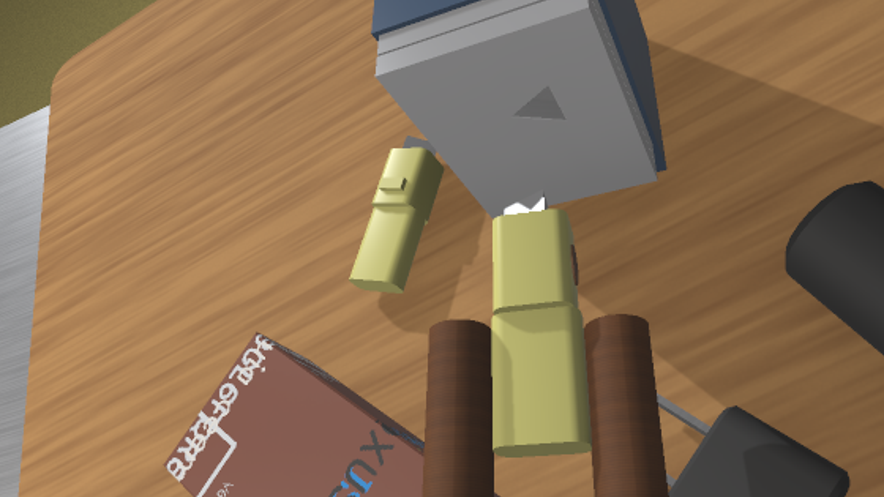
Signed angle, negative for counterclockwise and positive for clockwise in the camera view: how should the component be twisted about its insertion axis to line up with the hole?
-10°
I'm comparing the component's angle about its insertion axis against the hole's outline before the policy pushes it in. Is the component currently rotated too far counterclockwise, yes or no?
No.
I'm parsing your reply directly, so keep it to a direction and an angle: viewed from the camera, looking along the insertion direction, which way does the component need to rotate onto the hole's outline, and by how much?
counterclockwise 10°
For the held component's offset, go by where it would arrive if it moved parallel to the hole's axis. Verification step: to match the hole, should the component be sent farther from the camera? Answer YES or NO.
NO
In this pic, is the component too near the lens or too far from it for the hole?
Too far
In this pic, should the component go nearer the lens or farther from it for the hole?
Nearer
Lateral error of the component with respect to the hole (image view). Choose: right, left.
Left
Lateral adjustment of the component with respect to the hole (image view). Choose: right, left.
Right
